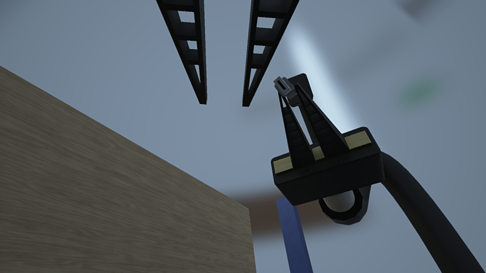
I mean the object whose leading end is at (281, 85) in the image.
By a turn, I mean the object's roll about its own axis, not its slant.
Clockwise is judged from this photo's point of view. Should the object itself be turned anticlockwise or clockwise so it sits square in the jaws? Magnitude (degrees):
17.1 degrees clockwise
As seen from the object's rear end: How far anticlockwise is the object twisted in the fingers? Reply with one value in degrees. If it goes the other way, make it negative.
-17.1
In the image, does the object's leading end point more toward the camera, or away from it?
toward
